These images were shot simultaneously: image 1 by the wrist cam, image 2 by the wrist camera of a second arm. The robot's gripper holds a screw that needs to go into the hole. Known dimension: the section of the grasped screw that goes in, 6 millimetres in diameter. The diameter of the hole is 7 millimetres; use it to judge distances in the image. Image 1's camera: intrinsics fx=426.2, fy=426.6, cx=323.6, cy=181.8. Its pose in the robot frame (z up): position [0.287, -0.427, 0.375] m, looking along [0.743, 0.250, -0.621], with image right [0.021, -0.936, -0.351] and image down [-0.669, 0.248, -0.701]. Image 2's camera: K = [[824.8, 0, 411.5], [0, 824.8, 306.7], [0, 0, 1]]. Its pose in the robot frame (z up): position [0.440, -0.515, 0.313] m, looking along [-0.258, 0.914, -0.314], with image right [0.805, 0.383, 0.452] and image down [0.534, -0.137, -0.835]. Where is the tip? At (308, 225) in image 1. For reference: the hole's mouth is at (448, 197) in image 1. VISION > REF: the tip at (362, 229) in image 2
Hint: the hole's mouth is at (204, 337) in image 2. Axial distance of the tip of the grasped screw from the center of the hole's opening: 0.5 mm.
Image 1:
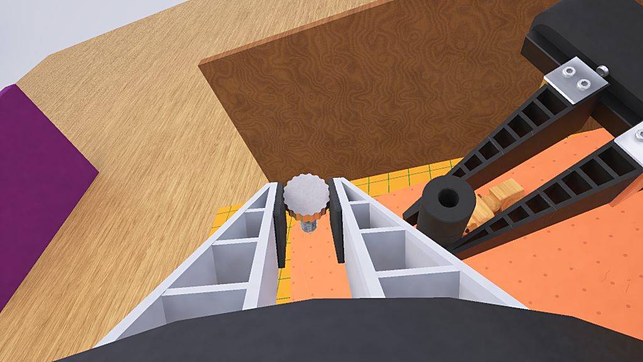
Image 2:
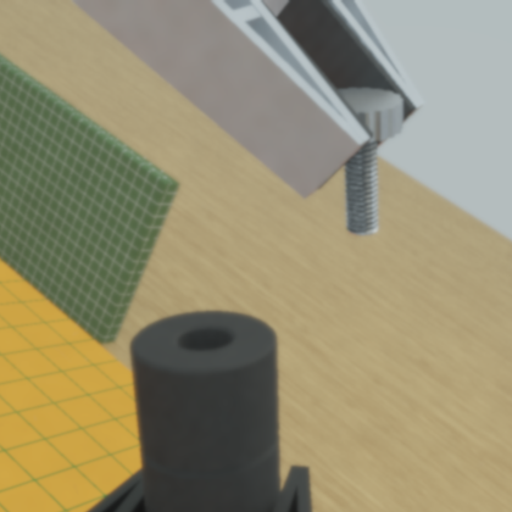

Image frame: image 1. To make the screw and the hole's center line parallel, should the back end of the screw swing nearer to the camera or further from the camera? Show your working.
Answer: Tip at (308, 225)
20 mm back along its center line: (306, 199)
If it were straight, that would be at (298, 201)
The difference has a component of 2.4 px further from the camera
At about 2.96 px/mm, that's 2.4 / 2.96 = 0.8 mm
Its back end leans asin(0.8 / 20) = 2° that way, so its tip points nearer to the camera
=> nearer
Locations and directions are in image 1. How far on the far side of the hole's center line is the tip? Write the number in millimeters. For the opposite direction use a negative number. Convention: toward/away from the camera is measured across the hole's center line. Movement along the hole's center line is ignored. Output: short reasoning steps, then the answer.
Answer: Image 1: tip at (308, 225), hole at (448, 197)
Image 2: tip at (362, 229), hole at (204, 337)
Let g be the gap along the axis, d the offset away from image 1's camera, and s the offset to the right in image 1
s ≈ -48.6 mm
In image 1 it looks -23.2 mm out along the axis: 0.44 g + 0.84 d + 0.32 s = -23.2
In image 2 it looks 17.5 mm out along the axis: 0.91 g - 0.3 d - 0.29 s = 17.5
Solving: g = 0.6 mm, d = -9.4 mm
=> -9.4
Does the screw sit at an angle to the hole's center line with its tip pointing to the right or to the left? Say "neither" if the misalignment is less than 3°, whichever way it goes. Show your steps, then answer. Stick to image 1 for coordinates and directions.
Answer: Tip at (308, 225)
20 mm back along its center line: (306, 199)
If it were straight, that would be at (298, 201)
The difference has a component of 8.2 px to the right
At about 3.2 px/mm, that's 8.2 / 3.2 = 2.6 mm
Its back end leans asin(2.6 / 20) = 7° that way, so its tip points to the left
=> left
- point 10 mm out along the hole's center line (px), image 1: (453, 184)
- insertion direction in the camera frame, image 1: [0.13, 0.45, 0.88]
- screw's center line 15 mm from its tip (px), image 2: (360, 149)
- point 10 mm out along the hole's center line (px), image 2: (200, 263)
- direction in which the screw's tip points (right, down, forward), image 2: [-0.01, 0.86, 0.51]
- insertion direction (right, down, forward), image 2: [-0.04, 0.92, 0.39]
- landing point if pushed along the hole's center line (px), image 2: (362, 232)
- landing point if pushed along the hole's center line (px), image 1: (309, 225)
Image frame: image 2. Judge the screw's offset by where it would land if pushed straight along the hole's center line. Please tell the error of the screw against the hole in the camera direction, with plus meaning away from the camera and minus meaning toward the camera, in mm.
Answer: +43.6 mm
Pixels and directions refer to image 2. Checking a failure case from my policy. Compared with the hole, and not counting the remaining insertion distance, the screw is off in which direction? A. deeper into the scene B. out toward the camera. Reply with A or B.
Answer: A
